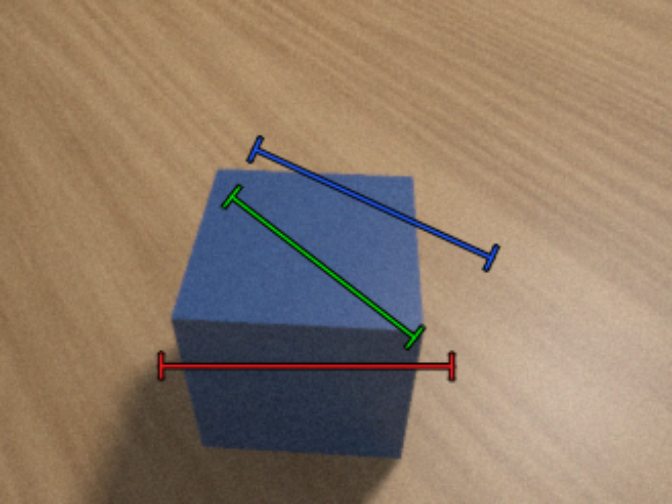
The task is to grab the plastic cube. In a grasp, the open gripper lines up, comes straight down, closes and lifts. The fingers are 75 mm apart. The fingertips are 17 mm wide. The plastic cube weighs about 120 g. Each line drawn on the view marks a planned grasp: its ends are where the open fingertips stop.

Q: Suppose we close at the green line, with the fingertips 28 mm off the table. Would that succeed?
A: No
